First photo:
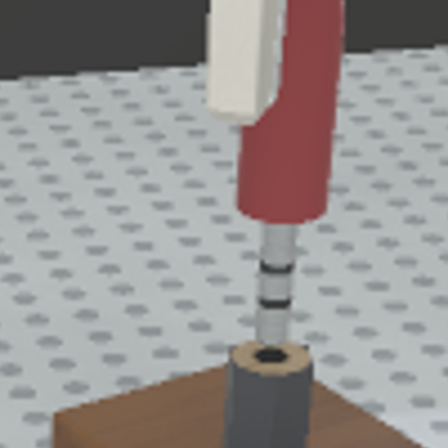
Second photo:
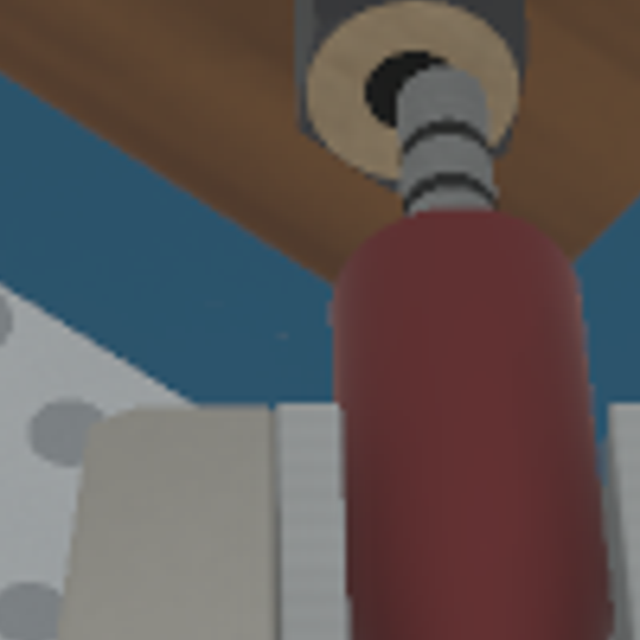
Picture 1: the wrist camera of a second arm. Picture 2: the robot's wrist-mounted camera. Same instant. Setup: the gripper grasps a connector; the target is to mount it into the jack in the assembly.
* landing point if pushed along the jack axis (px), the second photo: (440, 83)
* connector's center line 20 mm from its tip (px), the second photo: (462, 409)
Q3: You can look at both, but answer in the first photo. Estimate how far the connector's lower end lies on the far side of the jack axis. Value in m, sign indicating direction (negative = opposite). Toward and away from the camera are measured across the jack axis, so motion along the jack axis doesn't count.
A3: 0.0011
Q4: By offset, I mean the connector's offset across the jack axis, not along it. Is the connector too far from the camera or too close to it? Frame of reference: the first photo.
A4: Too far from the camera, by 1.1 mm.
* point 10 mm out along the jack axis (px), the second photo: (421, 238)
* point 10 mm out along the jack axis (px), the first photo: (278, 261)
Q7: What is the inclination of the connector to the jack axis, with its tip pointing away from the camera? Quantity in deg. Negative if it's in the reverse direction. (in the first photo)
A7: 0
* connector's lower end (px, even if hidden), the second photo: (441, 97)
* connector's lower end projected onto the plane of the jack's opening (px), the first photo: (270, 351)
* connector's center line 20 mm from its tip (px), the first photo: (286, 144)
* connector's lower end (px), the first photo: (271, 342)
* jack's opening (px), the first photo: (271, 356)
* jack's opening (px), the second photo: (412, 91)
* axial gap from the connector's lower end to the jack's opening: 0.0010 m
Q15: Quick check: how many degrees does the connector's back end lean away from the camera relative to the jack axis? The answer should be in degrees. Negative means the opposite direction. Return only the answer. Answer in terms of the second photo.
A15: 0
